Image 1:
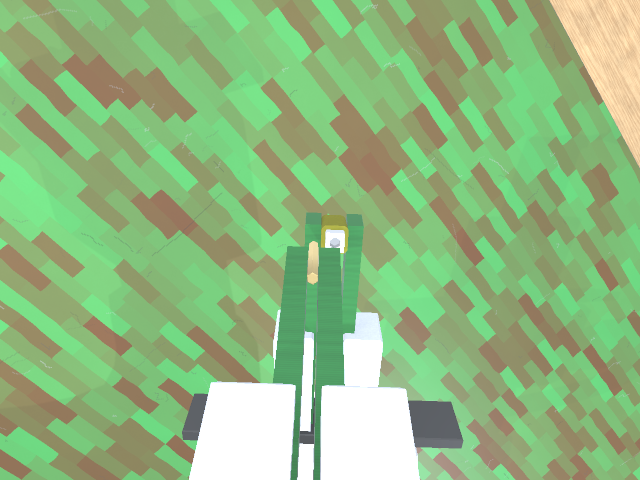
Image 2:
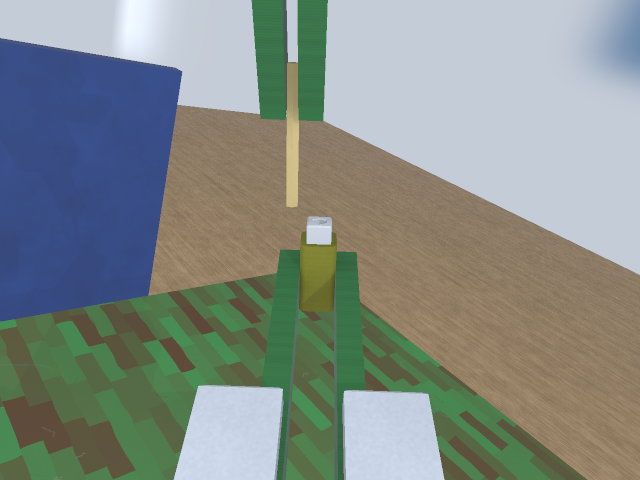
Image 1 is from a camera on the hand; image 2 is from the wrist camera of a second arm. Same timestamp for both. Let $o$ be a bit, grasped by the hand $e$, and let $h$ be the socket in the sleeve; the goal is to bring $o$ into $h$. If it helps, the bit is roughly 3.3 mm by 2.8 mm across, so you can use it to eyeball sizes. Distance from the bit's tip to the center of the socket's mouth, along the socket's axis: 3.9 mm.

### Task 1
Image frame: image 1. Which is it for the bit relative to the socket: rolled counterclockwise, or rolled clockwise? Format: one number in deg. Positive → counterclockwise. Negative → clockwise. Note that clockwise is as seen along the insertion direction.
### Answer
5
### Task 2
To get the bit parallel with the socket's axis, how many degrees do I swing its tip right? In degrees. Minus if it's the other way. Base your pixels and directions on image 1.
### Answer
0
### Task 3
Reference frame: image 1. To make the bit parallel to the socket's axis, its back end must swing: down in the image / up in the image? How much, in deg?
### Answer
0 degrees
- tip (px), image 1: [313, 245]
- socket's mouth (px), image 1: [335, 243]
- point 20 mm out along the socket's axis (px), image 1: [337, 260]
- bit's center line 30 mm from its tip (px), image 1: [312, 274]
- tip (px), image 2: [291, 205]
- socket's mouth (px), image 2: [319, 221]
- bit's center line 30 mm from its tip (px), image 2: [293, 81]
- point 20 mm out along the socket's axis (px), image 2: [322, 143]
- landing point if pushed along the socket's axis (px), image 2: [291, 220]
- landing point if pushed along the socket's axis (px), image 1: [313, 242]
